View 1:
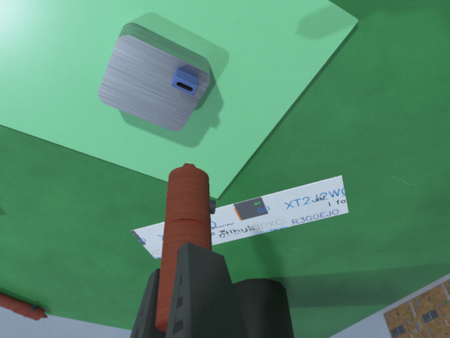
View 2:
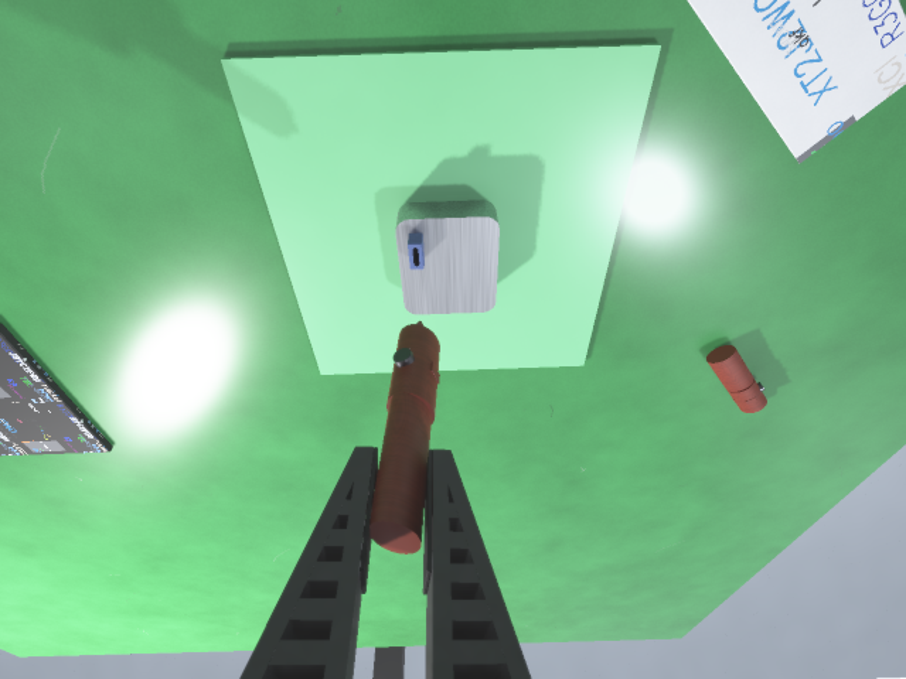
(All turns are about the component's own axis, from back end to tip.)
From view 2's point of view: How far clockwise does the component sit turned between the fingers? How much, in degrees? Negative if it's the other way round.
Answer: -24.7
